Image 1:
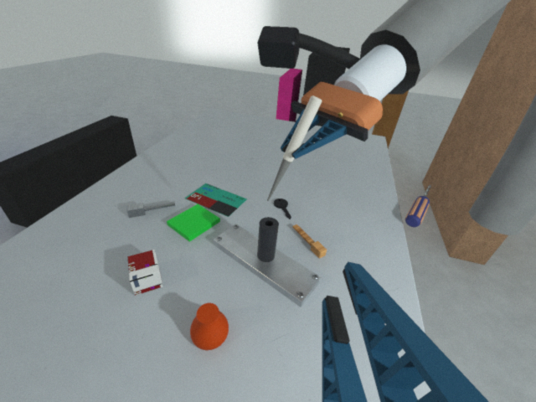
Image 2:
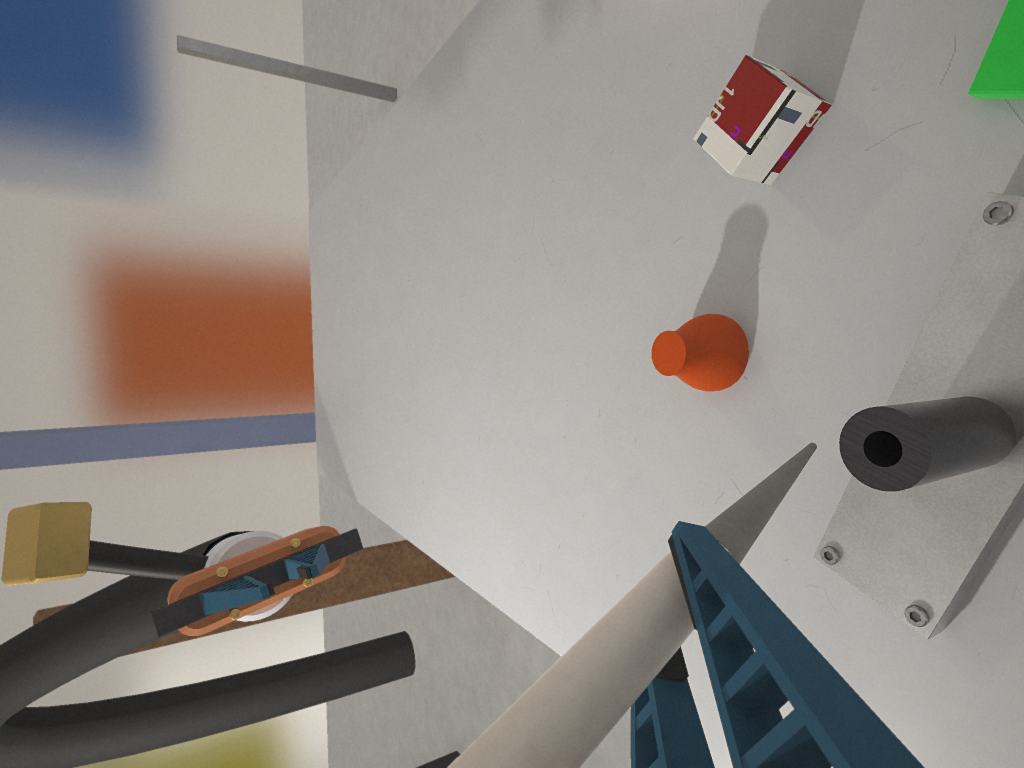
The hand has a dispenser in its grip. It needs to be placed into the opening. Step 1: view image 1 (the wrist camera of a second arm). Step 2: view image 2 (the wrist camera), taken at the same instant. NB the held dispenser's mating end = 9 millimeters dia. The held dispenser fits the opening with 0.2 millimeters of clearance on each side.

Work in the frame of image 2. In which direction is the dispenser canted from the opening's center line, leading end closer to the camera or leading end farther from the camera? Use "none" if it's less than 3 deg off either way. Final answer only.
farther
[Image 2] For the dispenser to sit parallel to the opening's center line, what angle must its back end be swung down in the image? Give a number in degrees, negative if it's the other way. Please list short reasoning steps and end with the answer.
Leading end at (812, 446)
50 mm back along its center line: (710, 557)
If it were straight, that would be at (657, 471)
The difference has a component of 92.3 px down in the image
At about 5.73 px/mm, that's 92.3 / 5.73 = 16.1 mm
Its back end leans asin(16.1 / 50) = 19° that way, so its leading end points up in the image
So: -19
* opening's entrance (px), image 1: (269, 223)
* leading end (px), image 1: (267, 200)
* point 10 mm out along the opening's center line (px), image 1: (269, 216)
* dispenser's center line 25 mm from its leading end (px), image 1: (277, 181)
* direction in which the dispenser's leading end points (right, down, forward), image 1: [-0.38, 0.81, 0.45]
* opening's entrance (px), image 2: (882, 448)
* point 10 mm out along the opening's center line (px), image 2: (862, 452)
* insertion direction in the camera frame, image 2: [0.86, -0.04, 0.51]
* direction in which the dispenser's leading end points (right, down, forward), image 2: [0.71, -0.32, 0.63]
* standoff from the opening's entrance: 31.1 mm
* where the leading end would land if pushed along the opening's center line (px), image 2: (881, 434)
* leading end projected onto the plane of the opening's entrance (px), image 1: (265, 222)
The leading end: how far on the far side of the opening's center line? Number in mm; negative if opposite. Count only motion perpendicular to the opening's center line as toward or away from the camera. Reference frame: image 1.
0.6
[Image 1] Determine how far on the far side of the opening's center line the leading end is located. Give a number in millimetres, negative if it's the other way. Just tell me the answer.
0.6
